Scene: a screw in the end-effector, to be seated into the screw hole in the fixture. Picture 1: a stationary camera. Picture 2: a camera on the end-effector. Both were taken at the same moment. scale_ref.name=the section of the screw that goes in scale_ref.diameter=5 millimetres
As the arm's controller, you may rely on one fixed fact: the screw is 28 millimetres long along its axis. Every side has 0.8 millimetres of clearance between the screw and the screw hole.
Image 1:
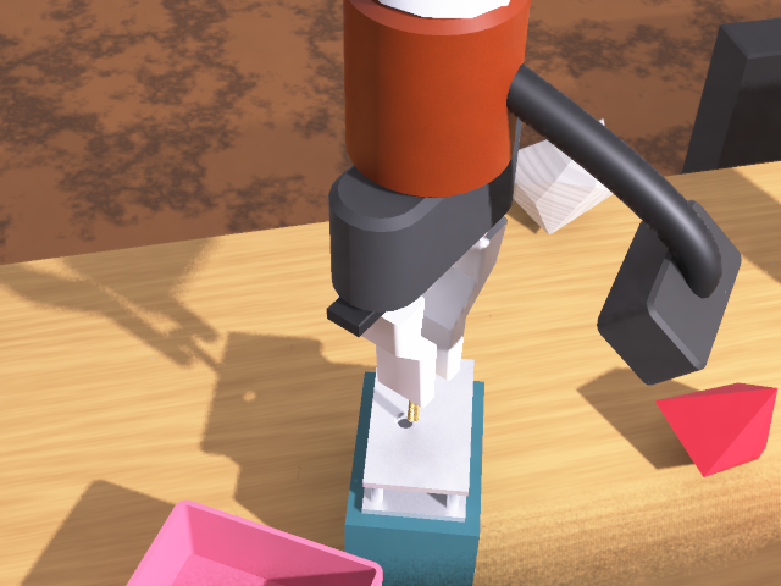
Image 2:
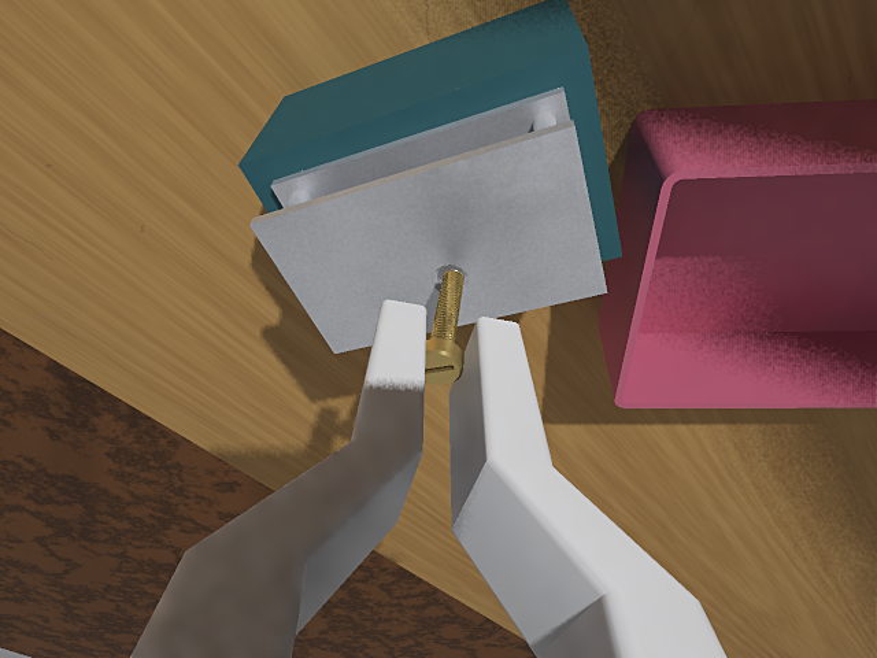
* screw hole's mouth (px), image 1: (405, 420)
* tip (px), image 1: (413, 418)
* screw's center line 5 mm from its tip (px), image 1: (413, 409)
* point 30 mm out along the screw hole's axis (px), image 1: (408, 371)
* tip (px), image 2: (453, 277)
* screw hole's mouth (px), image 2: (450, 280)
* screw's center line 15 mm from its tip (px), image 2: (445, 322)
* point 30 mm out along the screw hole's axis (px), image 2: (444, 374)
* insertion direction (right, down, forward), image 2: [0.05, -0.68, 0.73]
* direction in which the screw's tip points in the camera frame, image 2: [0.13, -0.67, 0.73]
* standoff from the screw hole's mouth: 3.9 mm
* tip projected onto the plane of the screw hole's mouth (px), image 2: (454, 267)
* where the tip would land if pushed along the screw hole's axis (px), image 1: (412, 424)
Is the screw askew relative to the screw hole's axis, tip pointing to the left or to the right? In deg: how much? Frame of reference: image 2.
4° right
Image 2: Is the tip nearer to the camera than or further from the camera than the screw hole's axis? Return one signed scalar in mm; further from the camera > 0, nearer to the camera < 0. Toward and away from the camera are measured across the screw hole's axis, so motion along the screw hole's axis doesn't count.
-3.7
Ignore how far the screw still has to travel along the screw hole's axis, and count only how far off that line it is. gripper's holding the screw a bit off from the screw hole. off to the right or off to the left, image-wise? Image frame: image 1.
to the right
